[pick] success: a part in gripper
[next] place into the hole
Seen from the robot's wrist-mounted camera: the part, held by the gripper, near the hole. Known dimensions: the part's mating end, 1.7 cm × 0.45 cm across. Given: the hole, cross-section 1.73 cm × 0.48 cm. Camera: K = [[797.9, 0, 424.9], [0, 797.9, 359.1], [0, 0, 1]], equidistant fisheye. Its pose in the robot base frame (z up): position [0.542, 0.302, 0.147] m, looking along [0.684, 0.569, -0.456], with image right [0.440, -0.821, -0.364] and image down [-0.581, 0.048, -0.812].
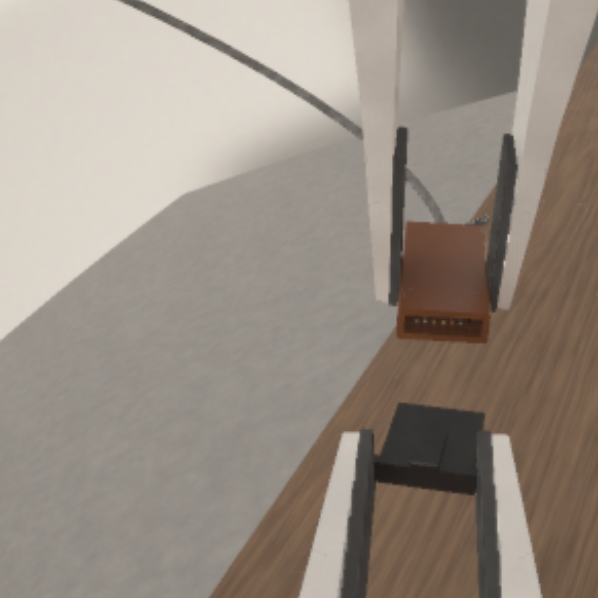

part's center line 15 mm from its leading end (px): x=427, y=467

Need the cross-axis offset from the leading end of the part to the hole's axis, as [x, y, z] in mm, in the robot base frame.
[0.2, -1.1, 1.9]
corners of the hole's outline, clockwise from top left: x=404, y=315, x=482, y=319, x=480, y=337, x=403, y=332
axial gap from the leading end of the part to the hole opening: 27.7 mm
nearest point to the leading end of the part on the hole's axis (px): x=442, y=406

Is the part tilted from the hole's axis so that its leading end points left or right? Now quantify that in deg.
right, 10 degrees

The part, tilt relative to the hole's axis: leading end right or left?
right
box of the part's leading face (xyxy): [398, 401, 485, 429]

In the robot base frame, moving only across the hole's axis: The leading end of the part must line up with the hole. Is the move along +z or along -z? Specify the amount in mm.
+z, 1.9 mm

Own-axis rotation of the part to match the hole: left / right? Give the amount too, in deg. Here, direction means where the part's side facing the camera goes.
right, 3 degrees

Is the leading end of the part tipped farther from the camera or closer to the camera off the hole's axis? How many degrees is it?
farther, 1 degree
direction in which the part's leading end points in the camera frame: [0.19, -0.58, 0.80]

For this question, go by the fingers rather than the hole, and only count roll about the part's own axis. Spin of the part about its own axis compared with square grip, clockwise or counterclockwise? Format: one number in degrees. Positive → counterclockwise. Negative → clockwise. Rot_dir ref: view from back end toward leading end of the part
0
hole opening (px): x=443, y=326

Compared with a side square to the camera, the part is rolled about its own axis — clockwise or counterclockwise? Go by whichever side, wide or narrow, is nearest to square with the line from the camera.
counterclockwise

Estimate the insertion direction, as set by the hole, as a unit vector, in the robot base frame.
[0.90, 0.41, 0.11]

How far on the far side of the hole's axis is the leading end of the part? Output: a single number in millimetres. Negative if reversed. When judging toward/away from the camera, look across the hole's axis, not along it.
2.2

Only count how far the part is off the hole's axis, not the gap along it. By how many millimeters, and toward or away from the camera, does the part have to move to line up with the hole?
2.2 mm toward the camera.
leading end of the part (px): x=441, y=415
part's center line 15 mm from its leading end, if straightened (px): x=441, y=469
